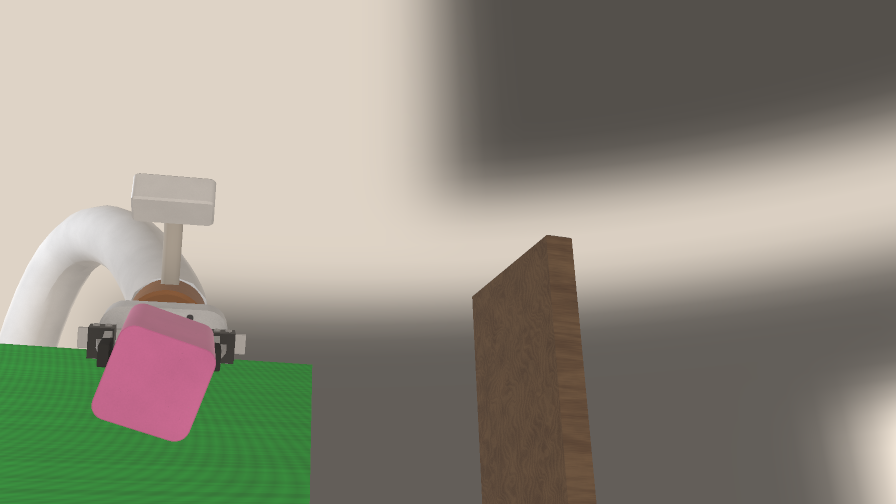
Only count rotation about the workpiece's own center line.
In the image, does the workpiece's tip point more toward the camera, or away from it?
Toward
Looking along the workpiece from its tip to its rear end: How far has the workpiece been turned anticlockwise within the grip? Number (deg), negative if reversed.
-17
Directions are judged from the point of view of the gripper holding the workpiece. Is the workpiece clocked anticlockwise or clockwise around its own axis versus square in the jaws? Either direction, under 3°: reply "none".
Anticlockwise
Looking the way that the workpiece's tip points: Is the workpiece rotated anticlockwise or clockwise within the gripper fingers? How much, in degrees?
Anticlockwise, 17°
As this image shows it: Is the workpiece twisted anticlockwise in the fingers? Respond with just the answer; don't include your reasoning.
No
